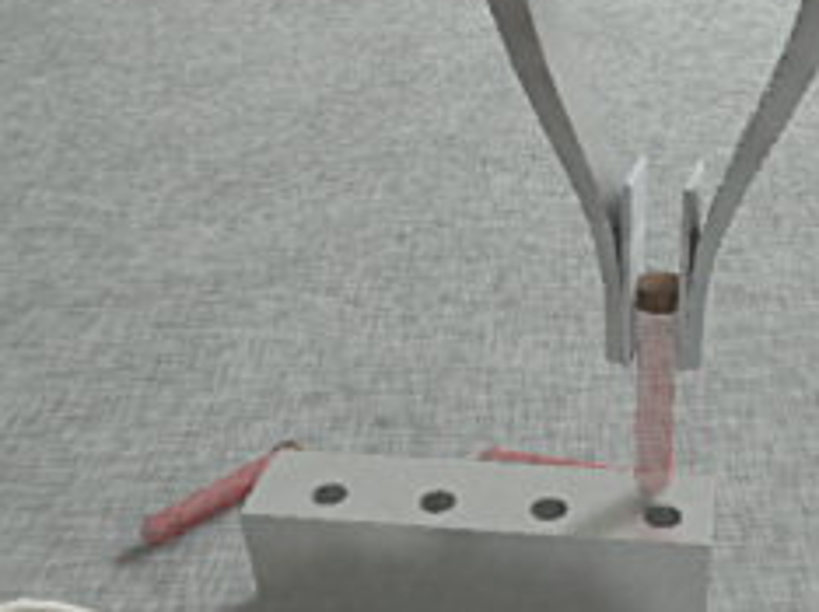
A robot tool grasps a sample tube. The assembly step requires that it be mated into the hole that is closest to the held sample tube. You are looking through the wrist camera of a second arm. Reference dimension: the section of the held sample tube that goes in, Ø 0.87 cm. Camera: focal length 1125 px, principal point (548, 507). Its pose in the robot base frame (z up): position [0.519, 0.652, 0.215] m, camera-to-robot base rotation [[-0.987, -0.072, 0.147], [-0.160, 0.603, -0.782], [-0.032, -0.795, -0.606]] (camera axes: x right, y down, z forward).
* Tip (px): (651, 490)
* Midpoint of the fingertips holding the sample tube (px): (658, 354)
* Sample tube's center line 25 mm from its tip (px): (655, 401)
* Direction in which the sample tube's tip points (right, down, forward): [0.02, 0.79, 0.61]
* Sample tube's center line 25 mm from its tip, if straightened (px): (654, 401)
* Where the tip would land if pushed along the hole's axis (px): (651, 494)

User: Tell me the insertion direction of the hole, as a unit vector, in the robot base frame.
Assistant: [0.00, 0.00, -1.00]

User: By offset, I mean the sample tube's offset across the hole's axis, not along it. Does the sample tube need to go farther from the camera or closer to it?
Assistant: Closer to the camera, by 8.7 mm.

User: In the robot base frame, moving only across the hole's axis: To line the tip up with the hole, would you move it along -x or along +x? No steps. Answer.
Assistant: -x

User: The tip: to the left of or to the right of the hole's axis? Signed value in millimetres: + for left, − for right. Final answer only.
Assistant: 2.8

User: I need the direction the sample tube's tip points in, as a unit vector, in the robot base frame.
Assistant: [0.01, 0.00, -1.00]
